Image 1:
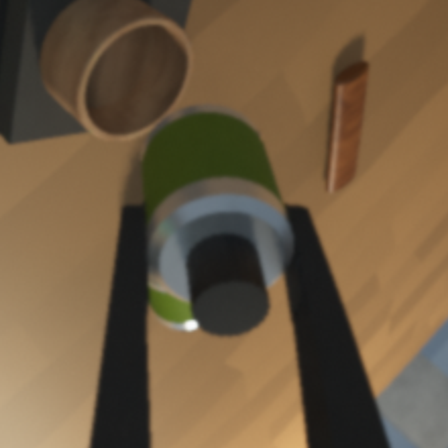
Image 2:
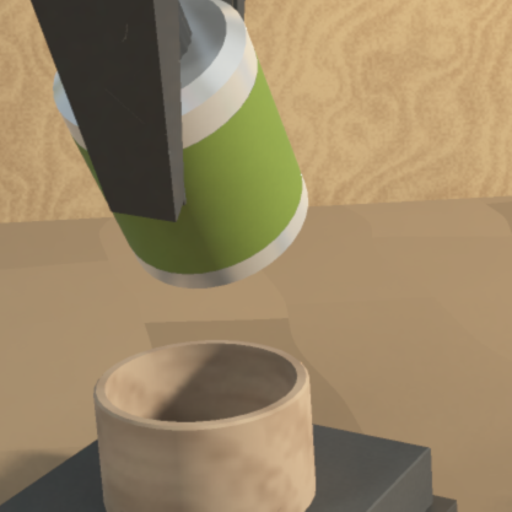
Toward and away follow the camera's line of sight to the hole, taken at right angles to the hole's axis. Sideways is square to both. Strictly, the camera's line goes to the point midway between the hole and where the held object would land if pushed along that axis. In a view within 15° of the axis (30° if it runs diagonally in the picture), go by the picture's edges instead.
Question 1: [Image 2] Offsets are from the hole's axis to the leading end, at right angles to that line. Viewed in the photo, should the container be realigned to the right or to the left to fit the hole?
Left
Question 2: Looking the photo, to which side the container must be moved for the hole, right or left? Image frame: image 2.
Left
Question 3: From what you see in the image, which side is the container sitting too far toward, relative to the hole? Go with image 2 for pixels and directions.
The right
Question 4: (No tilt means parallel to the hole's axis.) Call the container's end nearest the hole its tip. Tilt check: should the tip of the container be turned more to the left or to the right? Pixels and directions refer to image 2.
left
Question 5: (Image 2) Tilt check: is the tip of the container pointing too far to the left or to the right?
right
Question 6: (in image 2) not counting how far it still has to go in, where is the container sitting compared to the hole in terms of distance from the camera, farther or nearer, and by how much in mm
nearer, 1.7 mm
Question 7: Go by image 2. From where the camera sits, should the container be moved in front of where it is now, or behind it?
behind
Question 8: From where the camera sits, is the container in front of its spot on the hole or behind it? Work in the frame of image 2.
in front
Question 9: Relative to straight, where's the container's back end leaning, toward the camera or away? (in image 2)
It's leaning toward the camera.
